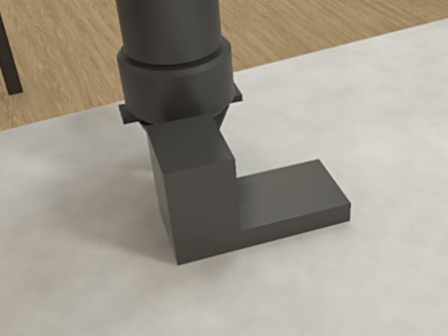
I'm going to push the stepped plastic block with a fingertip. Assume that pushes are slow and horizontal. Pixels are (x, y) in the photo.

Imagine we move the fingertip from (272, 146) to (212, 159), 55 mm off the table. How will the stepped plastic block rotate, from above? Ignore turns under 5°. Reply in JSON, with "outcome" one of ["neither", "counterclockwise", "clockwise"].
{"outcome": "neither"}
